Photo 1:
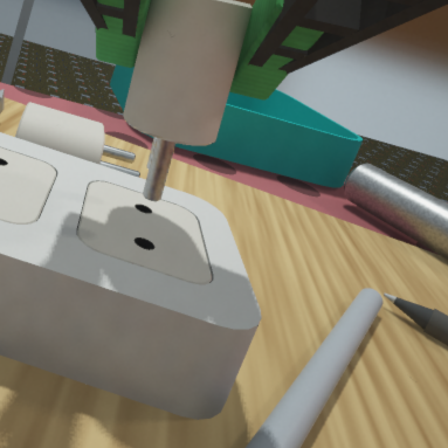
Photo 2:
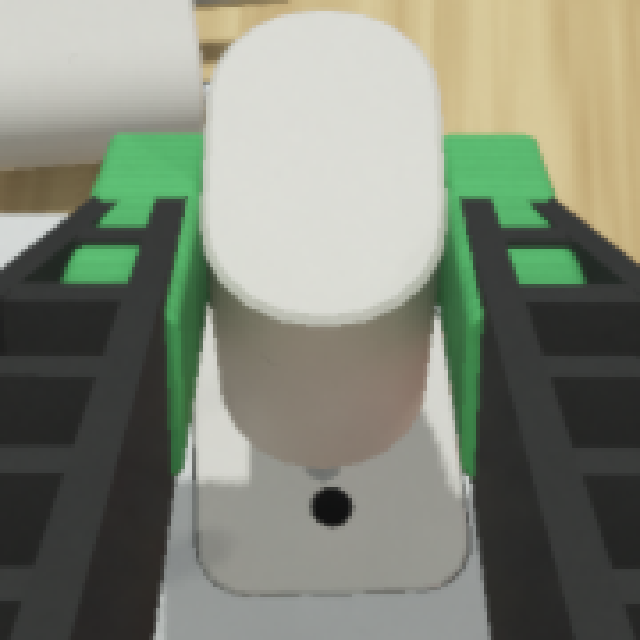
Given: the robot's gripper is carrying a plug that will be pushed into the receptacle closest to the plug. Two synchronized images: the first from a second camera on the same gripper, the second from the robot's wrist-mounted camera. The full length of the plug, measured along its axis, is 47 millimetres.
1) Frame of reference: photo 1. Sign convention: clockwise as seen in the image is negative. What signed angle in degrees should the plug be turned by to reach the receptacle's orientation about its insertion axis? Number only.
4
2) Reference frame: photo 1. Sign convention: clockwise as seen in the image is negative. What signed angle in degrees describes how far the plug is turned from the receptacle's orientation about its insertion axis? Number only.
-4
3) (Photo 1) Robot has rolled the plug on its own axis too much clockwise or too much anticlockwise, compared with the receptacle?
clockwise
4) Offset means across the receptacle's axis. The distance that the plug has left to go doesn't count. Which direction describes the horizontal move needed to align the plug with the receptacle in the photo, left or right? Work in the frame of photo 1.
Right
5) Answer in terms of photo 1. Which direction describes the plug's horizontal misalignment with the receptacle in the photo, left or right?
Left
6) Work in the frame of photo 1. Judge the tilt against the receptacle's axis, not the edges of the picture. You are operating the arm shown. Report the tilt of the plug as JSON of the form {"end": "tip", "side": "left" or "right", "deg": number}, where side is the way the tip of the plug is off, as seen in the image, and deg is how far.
{"end": "tip", "side": "right", "deg": 5}
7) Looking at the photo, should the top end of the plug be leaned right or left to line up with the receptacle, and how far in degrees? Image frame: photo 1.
Right, 5°
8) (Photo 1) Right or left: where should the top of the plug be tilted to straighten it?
right
